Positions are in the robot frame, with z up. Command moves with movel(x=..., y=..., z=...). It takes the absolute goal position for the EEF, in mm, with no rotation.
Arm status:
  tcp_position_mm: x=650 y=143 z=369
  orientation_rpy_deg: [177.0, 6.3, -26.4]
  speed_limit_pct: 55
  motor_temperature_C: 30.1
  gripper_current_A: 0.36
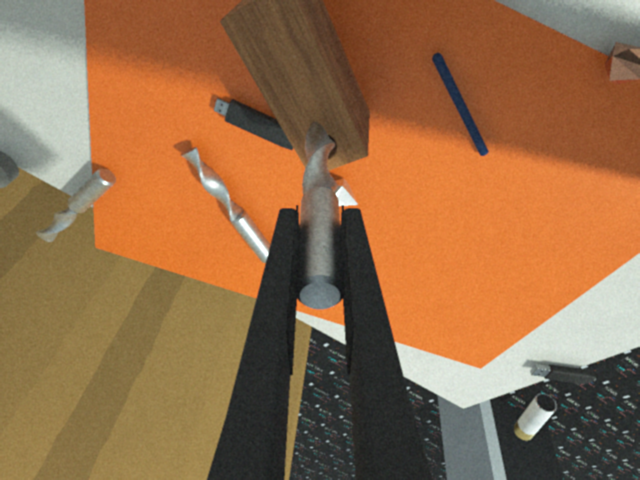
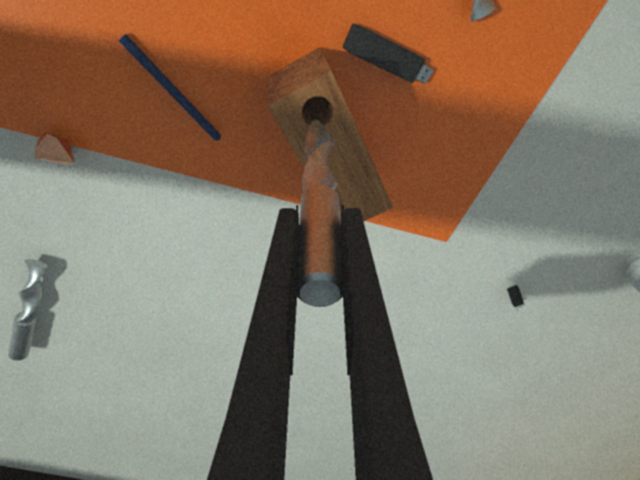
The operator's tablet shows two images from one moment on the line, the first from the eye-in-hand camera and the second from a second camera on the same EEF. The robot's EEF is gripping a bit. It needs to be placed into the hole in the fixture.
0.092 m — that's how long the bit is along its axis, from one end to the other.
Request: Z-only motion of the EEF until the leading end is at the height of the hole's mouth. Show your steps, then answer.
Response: Now at x=650 y=143 z=369
Move by x=0 y=0 z=-2
x: 650 + 0 = 650
y: 143 + 0 = 143
z: 369 - 2 = 367
Answer: movel(x=650, y=143, z=367)

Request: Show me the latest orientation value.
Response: [177.0, 6.3, -26.4]

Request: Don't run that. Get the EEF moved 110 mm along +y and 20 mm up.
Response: movel(x=650, y=253, z=389)
